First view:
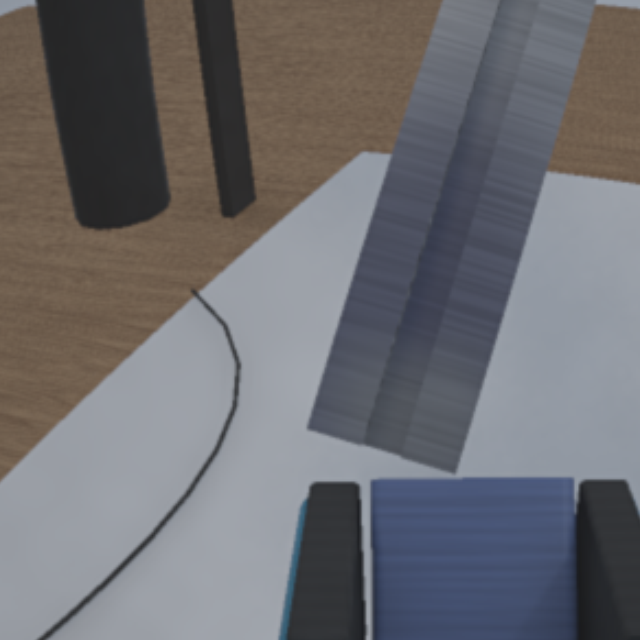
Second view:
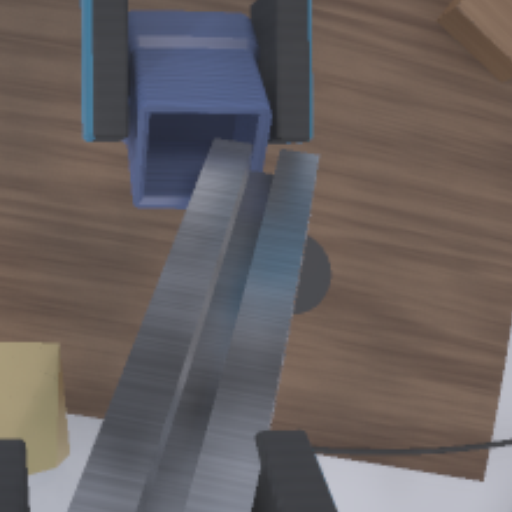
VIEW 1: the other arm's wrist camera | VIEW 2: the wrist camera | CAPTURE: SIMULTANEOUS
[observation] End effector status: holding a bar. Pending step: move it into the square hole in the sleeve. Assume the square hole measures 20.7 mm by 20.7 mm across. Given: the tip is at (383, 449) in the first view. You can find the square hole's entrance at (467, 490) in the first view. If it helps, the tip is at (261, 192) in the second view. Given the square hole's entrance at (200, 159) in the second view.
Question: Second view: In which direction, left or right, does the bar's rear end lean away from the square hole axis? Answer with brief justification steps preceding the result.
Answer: Tip at (261, 192)
50 mm back along its center line: (219, 344)
If it were straight, that would be at (307, 396)
The difference has a component of 76.3 px left
At about 6.4 px/mm, that's 76.3 / 6.4 = 11.9 mm
Its rear end leans asin(11.9 / 50) = 14° that way, so its tip points right
Final answer: Left

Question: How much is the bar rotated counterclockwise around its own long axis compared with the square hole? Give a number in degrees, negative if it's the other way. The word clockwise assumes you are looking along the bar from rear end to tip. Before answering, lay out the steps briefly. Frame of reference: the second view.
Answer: Across its tip, its midline runs from (210, 184) to (312, 201)
Matched to the square hole, that would run from (210, 183) to (312, 202)
So it's rolled about 1° counterclockwise
Final answer: +1

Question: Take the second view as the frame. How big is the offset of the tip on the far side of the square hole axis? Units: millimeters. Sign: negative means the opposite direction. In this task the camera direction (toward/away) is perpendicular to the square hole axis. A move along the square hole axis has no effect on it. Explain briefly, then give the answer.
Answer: The second view: tip at (261, 192), square hole at (200, 159)
The first view: tip at (383, 449), square hole at (467, 490)
Let g be the gap along the axis, d the offset away from the second view's camera, and s the offset to the right in the second view
s ≈ 10.2 mm
In the second view it looks 8.1 mm out along the axis: 0.63 g + 0.78 d - 0.03 s = 8.1
In the first view it looks 5.8 mm out along the axis: 0.99 g - 0.11 d + 0.04 s = 5.8
Solving: g = 6.1 mm, d = 5.9 mm
Final answer: +5.9

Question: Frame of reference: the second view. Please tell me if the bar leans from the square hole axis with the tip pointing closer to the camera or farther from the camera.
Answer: Farther
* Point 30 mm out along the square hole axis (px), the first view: (463, 277)
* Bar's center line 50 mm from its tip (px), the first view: (485, 114)
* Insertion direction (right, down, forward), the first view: [0.01, 0.99, -0.14]
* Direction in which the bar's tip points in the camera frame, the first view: [-0.29, 0.96, 0.05]
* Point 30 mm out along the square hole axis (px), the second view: (220, 267)
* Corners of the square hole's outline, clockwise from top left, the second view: (150, 116), (259, 118), (246, 201), (144, 200)
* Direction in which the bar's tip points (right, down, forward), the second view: [0.28, -0.64, 0.71]
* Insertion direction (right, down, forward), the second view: [-0.02, -0.80, 0.60]
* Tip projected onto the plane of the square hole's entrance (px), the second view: (256, 172)
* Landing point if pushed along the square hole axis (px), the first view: (383, 493)
